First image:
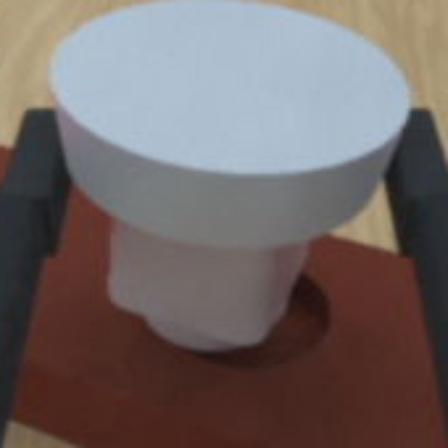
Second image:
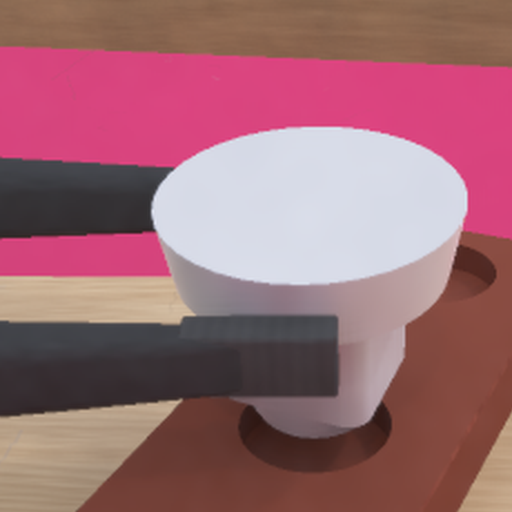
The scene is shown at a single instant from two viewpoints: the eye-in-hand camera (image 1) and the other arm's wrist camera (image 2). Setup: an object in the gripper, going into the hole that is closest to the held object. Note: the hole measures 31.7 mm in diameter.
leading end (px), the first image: (207, 305)
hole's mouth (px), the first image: (246, 309)
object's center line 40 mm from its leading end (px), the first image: (226, 119)
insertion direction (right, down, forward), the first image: [0.02, 0.83, 0.56]
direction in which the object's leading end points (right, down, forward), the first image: [-0.05, 0.83, 0.56]
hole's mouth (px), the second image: (314, 423)
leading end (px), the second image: (315, 398)
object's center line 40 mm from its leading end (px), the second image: (309, 236)
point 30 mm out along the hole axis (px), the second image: (310, 298)
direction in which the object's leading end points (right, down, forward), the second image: [0.06, 0.80, 0.60]
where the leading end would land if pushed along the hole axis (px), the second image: (315, 402)
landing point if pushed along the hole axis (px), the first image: (207, 309)

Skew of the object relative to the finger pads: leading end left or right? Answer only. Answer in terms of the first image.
left

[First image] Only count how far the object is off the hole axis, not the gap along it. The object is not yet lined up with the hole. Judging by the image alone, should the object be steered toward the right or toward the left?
Toward the right
